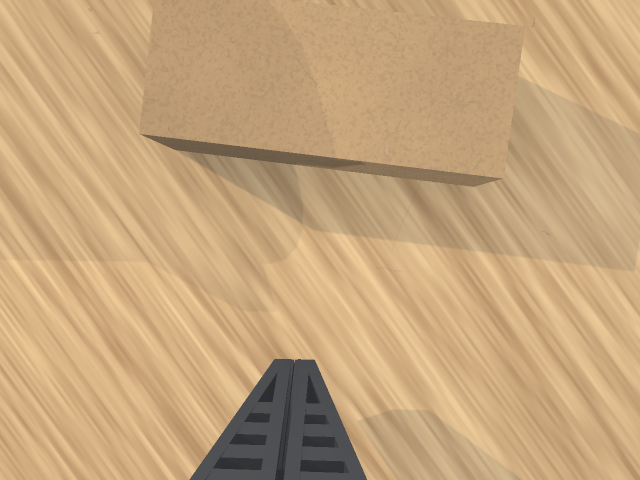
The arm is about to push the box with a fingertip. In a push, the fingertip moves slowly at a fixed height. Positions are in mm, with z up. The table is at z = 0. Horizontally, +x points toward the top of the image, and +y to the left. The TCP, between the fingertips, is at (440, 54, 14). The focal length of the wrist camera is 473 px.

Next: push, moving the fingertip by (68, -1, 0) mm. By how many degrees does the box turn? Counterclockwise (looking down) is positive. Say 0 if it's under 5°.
-16
